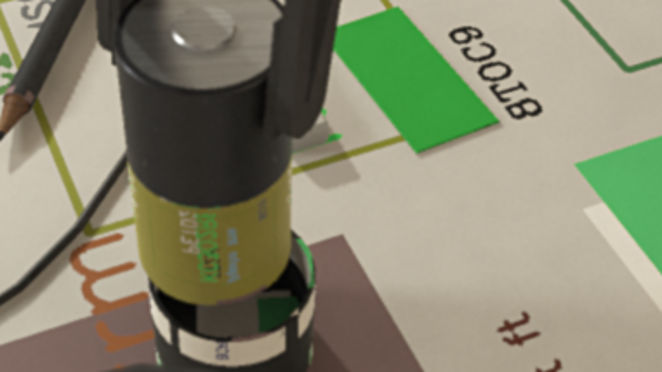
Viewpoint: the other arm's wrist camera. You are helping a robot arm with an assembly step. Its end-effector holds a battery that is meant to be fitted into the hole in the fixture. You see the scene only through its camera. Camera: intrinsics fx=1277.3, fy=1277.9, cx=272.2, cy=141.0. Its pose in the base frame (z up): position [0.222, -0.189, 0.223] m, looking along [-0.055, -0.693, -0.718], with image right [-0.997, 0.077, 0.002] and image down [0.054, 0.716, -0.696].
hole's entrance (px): (231, 273)
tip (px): (214, 244)
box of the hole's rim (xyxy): [154, 214, 309, 337]
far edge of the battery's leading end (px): (212, 187)
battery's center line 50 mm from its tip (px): (206, 75)
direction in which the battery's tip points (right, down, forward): [0.00, 0.69, 0.72]
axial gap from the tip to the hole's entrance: 6.5 mm
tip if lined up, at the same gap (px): (231, 254)
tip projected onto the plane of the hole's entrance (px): (215, 263)
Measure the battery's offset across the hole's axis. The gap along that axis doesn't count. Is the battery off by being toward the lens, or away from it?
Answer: Away from the lens, 3.1 mm.
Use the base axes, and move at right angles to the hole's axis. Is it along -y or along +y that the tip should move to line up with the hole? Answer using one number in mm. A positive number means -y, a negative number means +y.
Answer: -3.1
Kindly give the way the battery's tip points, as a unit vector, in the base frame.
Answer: [0.00, -0.01, -1.00]
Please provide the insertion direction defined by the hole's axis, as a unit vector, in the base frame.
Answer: [0.00, 0.00, -1.00]
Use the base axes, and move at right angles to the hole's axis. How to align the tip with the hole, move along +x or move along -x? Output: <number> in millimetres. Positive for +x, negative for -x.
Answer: -3.5
